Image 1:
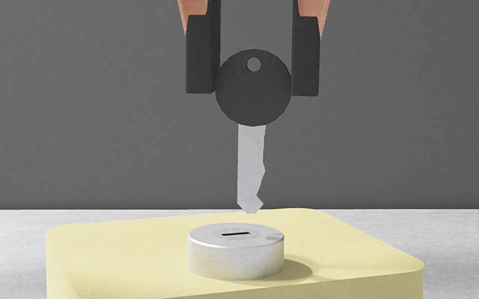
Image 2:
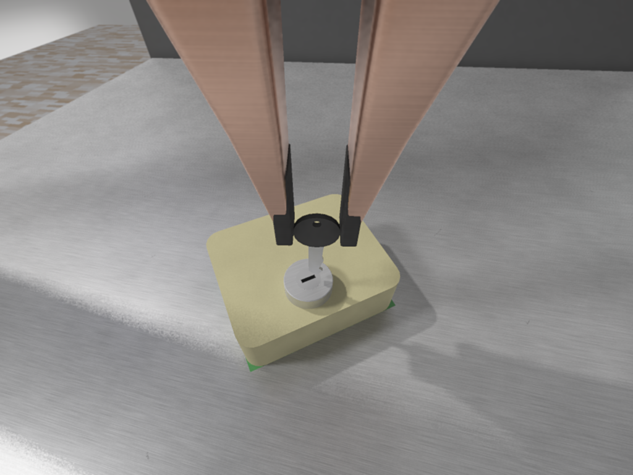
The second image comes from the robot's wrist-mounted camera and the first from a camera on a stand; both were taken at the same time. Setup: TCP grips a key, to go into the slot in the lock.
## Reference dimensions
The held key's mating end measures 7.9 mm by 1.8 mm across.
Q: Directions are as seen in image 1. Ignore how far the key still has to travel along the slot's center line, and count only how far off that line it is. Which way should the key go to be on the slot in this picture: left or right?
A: left
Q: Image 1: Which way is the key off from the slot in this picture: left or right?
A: right
